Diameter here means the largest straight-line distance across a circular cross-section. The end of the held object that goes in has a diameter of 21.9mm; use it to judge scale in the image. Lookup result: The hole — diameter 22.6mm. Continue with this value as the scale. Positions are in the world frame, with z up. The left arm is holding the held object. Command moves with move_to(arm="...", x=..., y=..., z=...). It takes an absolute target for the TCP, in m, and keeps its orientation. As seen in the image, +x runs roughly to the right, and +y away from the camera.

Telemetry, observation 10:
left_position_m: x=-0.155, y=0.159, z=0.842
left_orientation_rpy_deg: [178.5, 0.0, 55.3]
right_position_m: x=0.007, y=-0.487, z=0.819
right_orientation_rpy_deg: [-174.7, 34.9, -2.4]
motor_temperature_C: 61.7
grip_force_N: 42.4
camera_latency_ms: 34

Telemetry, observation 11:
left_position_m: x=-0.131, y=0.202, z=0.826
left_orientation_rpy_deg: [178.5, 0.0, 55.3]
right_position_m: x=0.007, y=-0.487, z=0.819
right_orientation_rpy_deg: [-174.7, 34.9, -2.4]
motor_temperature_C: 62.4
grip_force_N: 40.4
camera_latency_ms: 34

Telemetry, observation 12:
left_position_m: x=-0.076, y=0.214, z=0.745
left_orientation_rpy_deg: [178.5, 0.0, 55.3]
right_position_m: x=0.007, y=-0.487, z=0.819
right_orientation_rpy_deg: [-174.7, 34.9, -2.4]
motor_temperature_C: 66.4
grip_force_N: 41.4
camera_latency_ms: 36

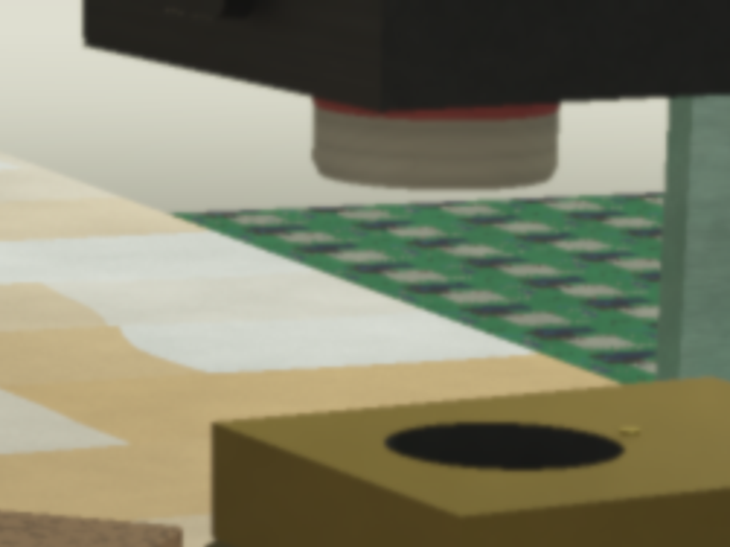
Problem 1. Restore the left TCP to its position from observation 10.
move_to(arm="left", x=-0.155, y=0.159, z=0.842)
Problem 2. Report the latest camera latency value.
36 ms
